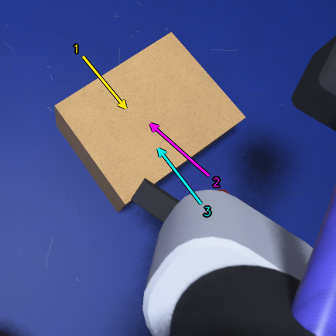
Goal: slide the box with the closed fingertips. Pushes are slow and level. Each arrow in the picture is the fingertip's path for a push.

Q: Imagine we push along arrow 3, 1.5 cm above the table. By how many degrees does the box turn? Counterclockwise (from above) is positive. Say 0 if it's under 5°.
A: 0
